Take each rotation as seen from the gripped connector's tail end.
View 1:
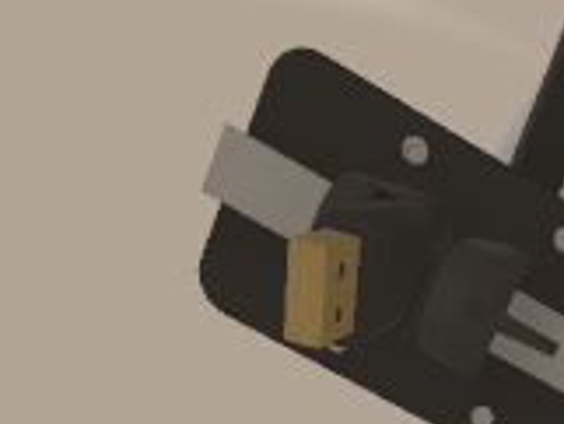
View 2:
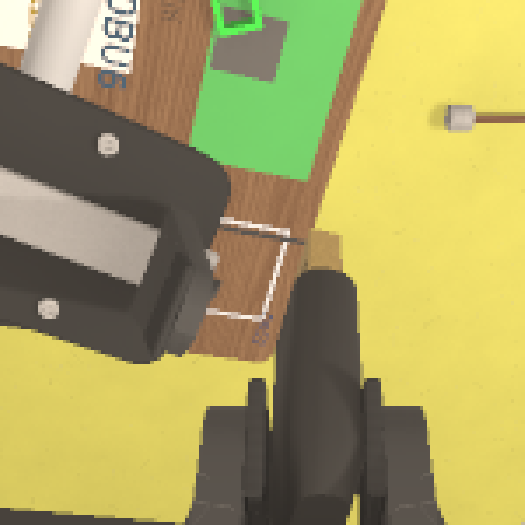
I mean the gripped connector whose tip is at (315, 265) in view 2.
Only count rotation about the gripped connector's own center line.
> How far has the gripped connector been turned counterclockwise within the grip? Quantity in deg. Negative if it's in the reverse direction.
-14.2

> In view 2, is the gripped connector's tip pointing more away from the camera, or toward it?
away
